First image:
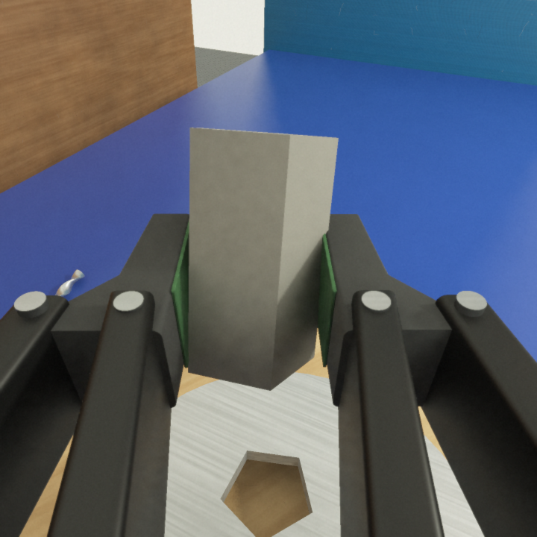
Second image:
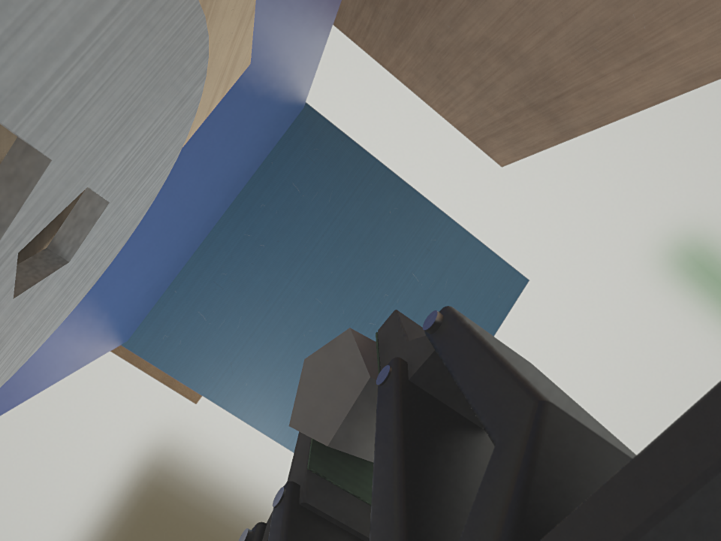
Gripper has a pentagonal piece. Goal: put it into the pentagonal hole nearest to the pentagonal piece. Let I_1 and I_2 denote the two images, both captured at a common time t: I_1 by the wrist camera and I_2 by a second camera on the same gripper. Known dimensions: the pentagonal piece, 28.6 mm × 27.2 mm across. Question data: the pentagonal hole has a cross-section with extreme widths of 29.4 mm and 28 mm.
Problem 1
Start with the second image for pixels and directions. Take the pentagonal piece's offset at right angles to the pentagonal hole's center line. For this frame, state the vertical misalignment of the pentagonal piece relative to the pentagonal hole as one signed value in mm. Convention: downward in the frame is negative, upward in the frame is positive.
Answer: +5.4 mm
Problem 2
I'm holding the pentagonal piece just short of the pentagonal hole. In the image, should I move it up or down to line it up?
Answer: down
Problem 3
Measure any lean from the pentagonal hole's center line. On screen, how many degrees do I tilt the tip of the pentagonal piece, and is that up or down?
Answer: 8°, up
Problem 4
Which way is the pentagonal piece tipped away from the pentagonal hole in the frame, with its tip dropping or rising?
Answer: dropping
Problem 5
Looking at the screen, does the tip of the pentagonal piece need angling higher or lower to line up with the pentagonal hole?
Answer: Higher
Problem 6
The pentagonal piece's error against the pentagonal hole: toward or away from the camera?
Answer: Toward
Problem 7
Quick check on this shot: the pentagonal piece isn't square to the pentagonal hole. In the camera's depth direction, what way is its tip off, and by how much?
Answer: Toward the camera, 20°
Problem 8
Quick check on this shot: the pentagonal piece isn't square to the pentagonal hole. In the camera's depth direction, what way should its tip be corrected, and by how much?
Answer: Away from the camera, 20°
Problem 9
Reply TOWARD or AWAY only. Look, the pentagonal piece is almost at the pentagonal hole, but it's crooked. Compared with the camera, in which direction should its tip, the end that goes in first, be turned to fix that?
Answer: AWAY
